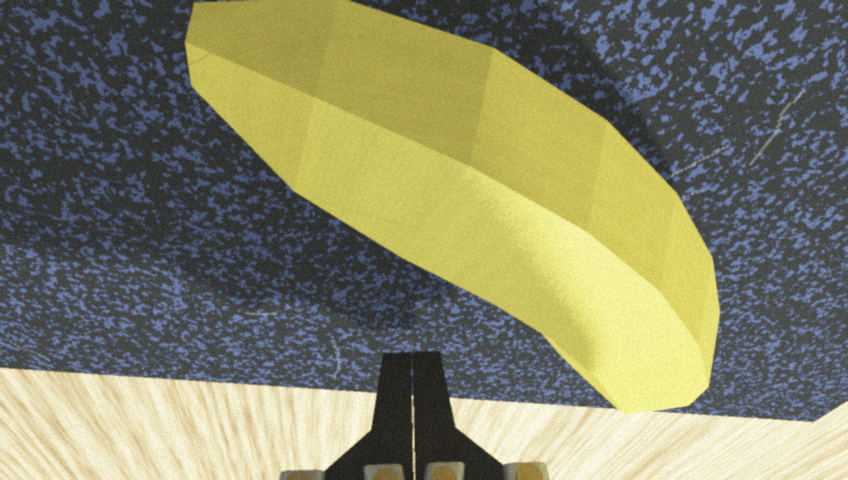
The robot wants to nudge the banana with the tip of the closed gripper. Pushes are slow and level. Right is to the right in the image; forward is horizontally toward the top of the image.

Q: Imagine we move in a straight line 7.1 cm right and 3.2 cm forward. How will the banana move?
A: It slides, and turns counterclockwise by about 50° (seen from above).

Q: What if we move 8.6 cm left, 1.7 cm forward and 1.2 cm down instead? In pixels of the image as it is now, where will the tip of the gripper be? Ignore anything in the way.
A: [15, 296]
